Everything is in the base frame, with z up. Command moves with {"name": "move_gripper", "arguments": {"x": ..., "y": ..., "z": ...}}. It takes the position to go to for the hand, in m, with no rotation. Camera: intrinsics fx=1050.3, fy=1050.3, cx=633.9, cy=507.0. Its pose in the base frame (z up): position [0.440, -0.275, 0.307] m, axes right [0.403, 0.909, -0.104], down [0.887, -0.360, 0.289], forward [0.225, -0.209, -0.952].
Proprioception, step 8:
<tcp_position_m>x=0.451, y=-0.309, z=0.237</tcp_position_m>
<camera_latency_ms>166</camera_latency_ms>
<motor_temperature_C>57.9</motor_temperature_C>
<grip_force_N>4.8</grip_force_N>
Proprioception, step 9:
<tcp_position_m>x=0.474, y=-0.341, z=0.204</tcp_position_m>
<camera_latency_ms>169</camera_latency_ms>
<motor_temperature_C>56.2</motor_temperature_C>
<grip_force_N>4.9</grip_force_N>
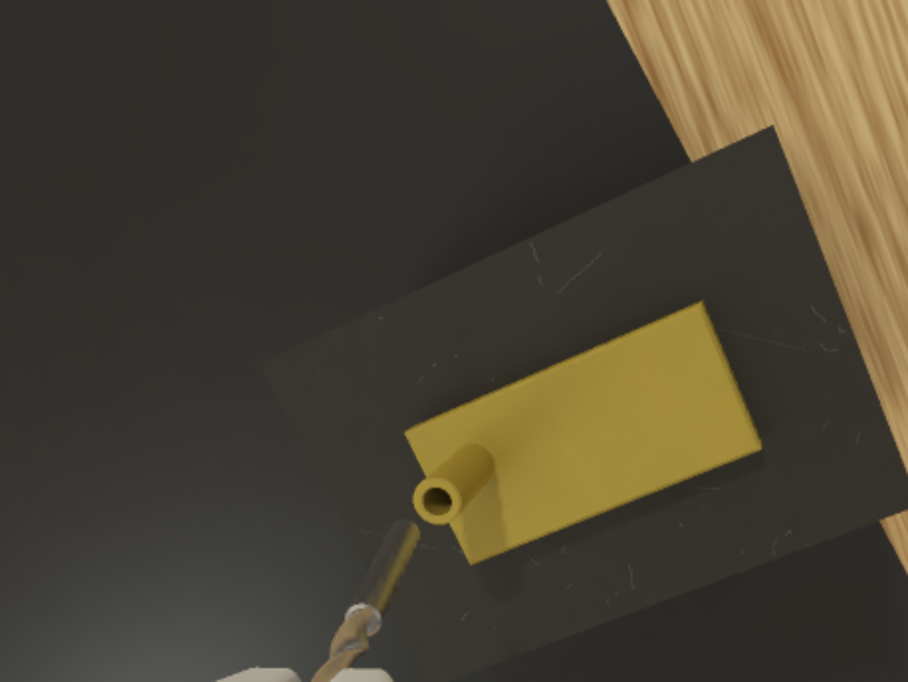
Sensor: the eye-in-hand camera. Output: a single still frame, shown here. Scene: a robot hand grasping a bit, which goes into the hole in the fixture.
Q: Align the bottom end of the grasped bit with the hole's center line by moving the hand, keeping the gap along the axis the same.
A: {"name": "move_gripper", "arguments": {"x": 0.474, "y": -0.342, "z": 0.204}}
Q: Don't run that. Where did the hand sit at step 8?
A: x=0.451, y=-0.309, z=0.237
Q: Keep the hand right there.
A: {"name": "move_gripper", "arguments": {"x": 0.474, "y": -0.341, "z": 0.204}}
